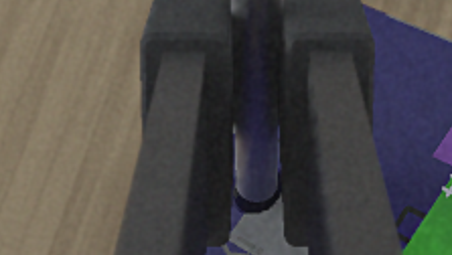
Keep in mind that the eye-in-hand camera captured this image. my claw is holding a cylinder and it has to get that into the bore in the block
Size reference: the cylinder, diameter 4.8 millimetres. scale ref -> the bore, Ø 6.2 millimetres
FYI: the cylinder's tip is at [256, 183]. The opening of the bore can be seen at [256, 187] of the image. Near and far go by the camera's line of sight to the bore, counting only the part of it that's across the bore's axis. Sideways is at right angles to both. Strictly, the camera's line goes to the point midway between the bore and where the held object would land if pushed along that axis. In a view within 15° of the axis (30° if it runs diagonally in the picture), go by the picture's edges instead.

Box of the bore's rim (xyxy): [232, 164, 281, 212]
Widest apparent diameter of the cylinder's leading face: 41 px
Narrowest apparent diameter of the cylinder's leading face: 37 px
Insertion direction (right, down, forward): [0.37, 0.56, 0.74]
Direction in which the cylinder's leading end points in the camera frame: [0.00, 0.59, 0.81]
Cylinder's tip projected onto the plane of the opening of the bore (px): [260, 187]
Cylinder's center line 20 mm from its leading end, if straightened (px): [185, 96]
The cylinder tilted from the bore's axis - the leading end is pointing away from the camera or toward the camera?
Away
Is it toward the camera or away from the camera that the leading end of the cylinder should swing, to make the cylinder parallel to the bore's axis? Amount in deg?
14 deg toward
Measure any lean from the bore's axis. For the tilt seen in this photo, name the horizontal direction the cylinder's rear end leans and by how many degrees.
Right, 17°
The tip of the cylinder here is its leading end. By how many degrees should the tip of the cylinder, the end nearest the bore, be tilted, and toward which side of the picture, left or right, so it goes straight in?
17° to the right
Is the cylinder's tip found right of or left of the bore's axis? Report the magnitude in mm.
0 mm
